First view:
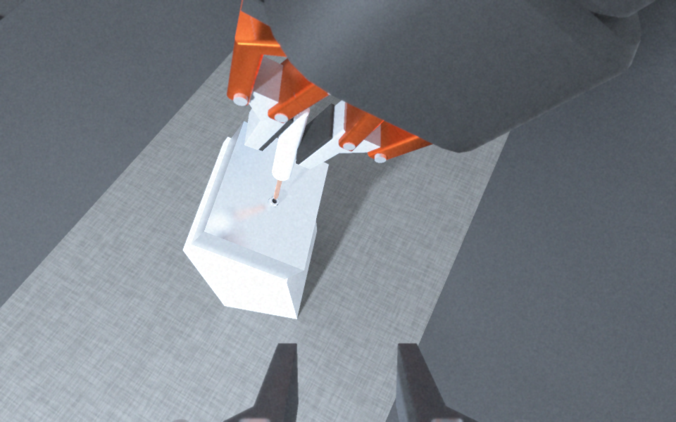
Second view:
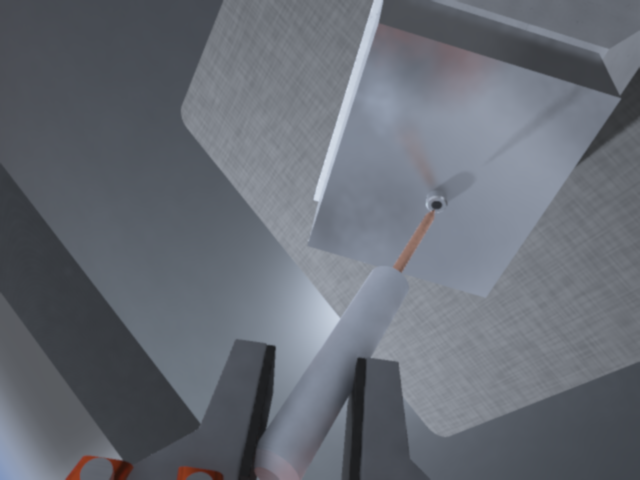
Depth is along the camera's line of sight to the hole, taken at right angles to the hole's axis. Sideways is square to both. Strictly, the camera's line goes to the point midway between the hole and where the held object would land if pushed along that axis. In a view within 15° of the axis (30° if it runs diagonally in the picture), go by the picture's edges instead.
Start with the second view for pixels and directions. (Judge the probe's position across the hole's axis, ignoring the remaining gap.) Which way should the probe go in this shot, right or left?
It should go right.
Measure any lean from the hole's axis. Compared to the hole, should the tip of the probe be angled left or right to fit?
Left.
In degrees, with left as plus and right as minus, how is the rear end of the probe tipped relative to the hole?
+18.0°
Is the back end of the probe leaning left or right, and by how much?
Left, 18.0°
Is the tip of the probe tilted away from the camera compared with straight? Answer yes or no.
yes
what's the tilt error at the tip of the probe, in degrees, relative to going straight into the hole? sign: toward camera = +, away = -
-4.9°
